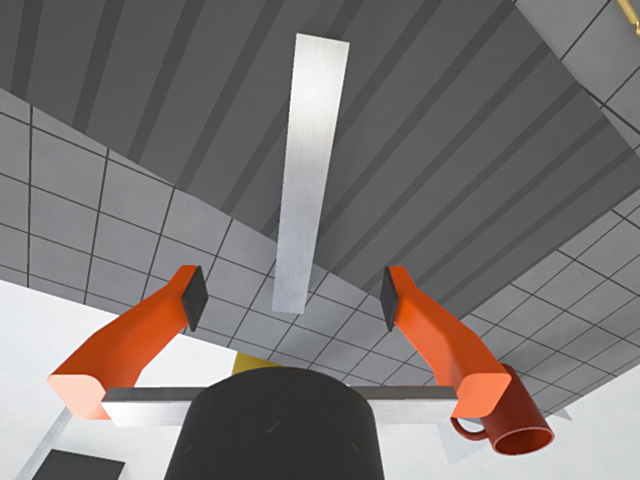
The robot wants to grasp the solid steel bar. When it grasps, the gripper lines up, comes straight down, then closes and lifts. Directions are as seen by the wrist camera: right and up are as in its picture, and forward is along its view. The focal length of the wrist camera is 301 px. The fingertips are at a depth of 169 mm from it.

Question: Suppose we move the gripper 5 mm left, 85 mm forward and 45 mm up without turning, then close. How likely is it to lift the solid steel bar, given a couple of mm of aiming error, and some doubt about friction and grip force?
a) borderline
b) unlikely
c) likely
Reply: b
